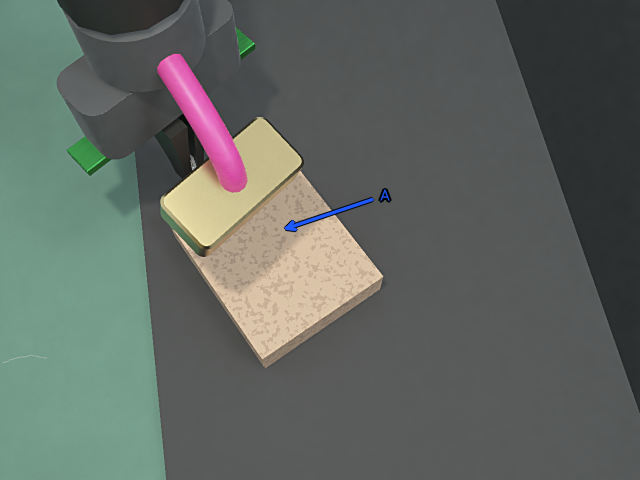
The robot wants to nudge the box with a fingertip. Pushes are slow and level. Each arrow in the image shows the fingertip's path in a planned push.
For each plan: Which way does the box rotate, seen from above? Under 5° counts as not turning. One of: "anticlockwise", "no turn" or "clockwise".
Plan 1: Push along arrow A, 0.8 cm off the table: anticlockwise
